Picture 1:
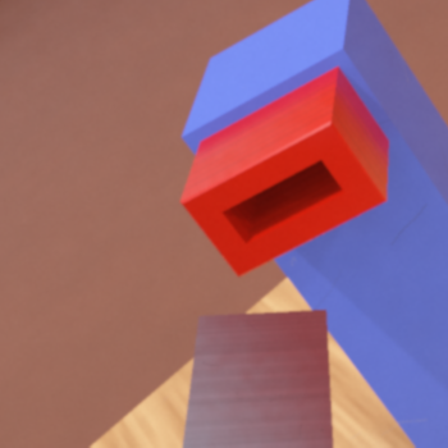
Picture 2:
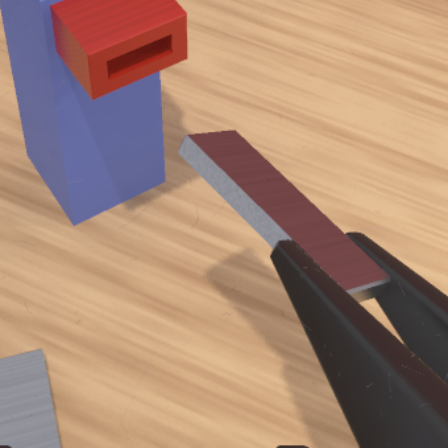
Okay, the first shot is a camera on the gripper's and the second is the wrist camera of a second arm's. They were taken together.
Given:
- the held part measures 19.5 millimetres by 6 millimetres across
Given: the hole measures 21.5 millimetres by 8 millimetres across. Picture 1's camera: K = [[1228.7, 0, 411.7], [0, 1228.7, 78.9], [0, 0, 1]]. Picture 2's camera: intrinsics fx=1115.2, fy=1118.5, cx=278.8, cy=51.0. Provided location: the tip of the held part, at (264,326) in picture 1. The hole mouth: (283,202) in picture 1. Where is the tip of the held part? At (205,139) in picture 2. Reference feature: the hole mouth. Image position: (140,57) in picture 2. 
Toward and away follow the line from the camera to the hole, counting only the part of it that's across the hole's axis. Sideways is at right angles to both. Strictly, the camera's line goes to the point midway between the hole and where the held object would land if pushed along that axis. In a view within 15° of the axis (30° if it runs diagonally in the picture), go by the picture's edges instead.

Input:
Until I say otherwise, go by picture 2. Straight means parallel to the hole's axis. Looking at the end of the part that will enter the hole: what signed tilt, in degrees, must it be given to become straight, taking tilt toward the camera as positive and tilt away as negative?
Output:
-2.4°

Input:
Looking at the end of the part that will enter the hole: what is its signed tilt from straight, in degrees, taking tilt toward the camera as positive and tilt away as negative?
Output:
2.4°
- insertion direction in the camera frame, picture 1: [0.00, -0.42, 0.91]

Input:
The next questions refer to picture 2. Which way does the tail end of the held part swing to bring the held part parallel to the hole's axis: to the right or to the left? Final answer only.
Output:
left

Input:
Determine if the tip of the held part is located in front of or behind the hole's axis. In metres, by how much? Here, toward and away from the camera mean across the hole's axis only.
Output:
0.0008 m behind

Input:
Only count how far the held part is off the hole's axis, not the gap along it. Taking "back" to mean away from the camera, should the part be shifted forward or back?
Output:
forward
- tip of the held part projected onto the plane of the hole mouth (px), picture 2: (140,59)
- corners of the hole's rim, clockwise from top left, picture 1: (221,212), (321,159), (345,193), (246,244)
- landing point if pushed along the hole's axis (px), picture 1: (285,206)

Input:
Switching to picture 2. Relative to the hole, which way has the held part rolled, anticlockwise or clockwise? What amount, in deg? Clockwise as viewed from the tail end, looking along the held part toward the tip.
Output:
30.6° clockwise

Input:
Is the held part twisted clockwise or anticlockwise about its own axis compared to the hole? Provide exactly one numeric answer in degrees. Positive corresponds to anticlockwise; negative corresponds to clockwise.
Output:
-30.6
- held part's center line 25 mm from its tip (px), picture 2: (263,196)
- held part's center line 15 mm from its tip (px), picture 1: (262,384)
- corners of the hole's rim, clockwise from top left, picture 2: (106,61), (171,34), (172,53), (108,80)
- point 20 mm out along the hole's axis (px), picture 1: (271,263)
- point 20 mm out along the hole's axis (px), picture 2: (174,99)

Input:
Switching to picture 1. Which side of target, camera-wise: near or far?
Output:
Far.

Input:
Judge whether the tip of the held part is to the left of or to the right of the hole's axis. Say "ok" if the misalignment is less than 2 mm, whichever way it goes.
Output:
ok
